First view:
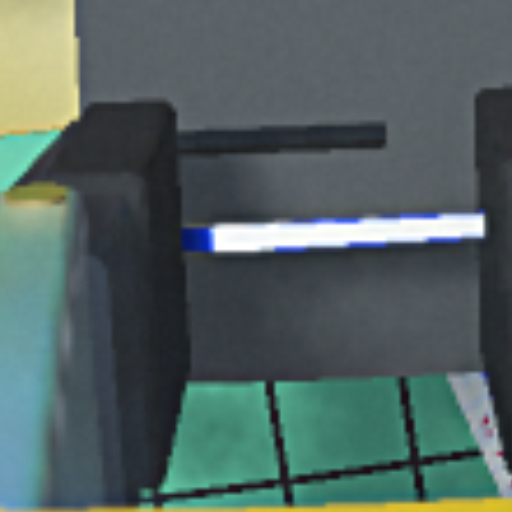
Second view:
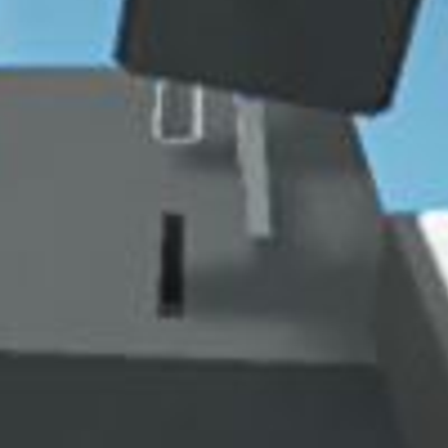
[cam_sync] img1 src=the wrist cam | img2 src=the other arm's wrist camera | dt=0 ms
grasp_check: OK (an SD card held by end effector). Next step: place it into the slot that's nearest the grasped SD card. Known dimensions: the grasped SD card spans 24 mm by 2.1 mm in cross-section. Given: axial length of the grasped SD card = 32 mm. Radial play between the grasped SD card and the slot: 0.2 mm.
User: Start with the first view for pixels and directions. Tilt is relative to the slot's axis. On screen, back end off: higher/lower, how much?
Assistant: Higher, 6.6°
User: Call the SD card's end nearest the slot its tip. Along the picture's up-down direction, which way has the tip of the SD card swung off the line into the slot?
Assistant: Downward
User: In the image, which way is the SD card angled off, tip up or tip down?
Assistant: Tip down
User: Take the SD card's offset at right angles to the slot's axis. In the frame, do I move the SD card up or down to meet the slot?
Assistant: up
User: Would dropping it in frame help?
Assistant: No
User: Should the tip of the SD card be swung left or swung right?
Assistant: It should be swung right.
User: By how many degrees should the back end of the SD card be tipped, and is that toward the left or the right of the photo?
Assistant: 16.4°, toward the left.
